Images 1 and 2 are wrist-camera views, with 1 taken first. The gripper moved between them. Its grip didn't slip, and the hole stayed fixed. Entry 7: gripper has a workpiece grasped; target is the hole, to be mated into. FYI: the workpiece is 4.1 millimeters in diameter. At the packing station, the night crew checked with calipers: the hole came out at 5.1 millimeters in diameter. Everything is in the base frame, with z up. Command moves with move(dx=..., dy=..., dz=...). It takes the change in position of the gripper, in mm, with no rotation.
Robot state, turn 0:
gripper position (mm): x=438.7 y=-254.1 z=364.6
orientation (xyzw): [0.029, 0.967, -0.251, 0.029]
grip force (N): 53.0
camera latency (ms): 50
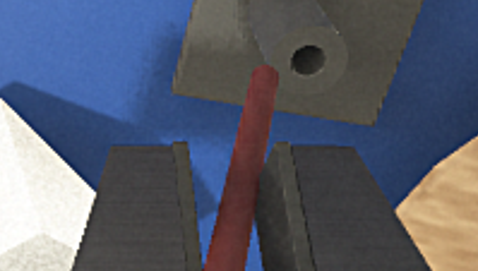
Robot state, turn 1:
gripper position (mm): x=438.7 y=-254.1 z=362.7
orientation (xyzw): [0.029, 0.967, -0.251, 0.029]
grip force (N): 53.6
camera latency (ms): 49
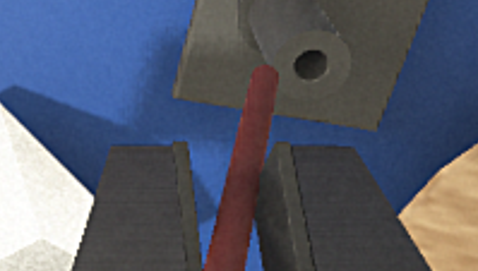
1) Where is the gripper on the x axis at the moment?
438.7
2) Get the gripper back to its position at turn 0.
move(dx=0.0, dy=0.0, dz=1.9)
